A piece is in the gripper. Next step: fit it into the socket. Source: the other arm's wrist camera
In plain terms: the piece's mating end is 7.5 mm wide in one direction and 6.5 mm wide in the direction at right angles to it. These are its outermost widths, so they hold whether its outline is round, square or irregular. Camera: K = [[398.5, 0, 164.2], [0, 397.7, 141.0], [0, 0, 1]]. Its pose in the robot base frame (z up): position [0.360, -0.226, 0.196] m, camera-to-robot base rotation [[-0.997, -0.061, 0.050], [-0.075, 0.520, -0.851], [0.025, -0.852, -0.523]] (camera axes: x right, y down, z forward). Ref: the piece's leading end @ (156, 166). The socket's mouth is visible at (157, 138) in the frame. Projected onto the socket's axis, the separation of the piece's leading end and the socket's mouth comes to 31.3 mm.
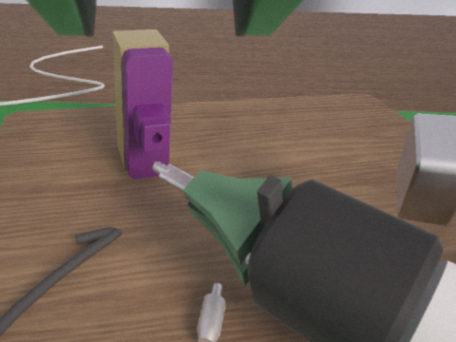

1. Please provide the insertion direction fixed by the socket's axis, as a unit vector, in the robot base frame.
[0.32, -0.95, 0.00]
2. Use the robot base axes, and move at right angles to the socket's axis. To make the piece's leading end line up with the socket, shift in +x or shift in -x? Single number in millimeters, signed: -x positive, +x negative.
7.5
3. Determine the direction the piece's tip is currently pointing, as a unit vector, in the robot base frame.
[0.78, -0.63, 0.00]
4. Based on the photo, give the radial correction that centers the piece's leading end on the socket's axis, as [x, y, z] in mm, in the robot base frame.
[-7.5, -2.5, 0.4]
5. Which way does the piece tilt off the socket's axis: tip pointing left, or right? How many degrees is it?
30 degrees left
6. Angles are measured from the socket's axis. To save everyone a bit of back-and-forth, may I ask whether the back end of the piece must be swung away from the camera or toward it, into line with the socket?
Toward
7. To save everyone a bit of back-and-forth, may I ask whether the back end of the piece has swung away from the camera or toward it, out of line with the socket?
Away
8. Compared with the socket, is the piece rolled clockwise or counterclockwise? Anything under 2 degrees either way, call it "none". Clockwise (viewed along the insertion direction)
counterclockwise
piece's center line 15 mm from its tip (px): (174, 176)
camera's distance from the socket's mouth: 27.1 cm
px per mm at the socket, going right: 1.5
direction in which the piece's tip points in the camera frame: [-0.73, -0.37, 0.57]
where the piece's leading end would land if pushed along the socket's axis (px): (145, 140)
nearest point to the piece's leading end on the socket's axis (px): (168, 164)
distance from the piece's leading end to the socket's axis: 7.9 mm
